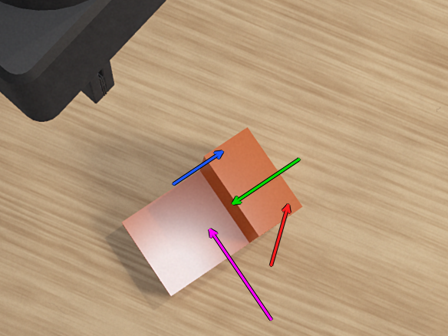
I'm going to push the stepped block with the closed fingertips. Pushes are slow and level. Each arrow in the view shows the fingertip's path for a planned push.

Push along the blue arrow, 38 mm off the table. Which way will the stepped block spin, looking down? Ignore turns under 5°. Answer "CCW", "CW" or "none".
CW

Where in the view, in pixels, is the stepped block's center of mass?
(225, 204)

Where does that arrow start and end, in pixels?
From (173, 183) to (221, 151)
